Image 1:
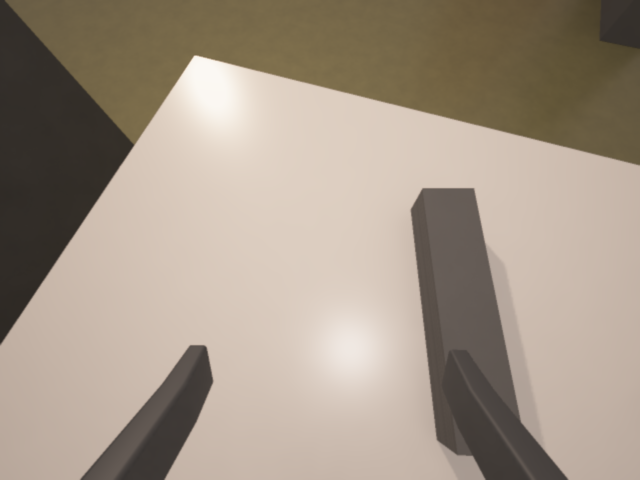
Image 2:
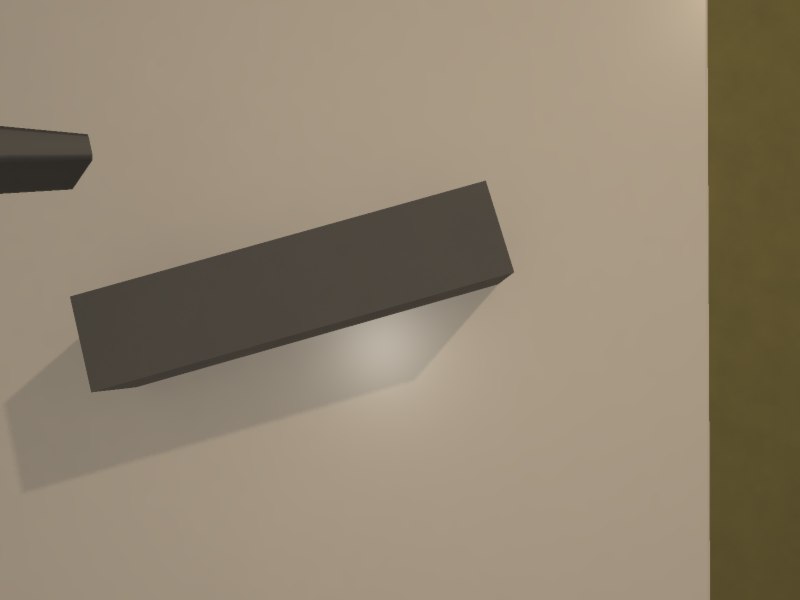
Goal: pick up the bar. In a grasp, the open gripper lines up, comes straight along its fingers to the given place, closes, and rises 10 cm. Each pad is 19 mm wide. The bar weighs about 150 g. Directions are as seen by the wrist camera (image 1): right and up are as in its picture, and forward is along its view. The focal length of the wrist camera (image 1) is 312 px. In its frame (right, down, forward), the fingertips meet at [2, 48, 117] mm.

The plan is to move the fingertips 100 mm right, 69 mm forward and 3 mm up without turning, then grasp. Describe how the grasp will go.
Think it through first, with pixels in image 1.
Open fingertips: [416, 314] and [566, 317]
Their height above the table: 22 mm
Way in: clear.
The fingers overlap it by 23 mm from their tips.
Width at the pads: 34 mm
Once gripped, the pads press on it head-on.
Weight: about 150 g
Center of mass: [456, 306]
The pads can hold that.
Answer: It's held firmly, and lifts cleanly.

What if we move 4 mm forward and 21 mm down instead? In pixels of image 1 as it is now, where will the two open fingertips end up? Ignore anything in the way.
[214, 414] and [440, 419]

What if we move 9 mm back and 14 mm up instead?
[201, 337] and [455, 341]
